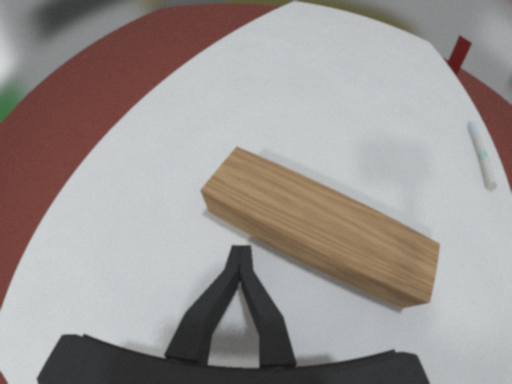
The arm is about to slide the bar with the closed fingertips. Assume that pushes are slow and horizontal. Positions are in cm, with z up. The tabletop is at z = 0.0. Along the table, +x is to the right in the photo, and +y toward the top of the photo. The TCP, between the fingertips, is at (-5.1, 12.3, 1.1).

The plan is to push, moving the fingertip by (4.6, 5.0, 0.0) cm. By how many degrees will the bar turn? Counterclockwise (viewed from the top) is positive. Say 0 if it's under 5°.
-32
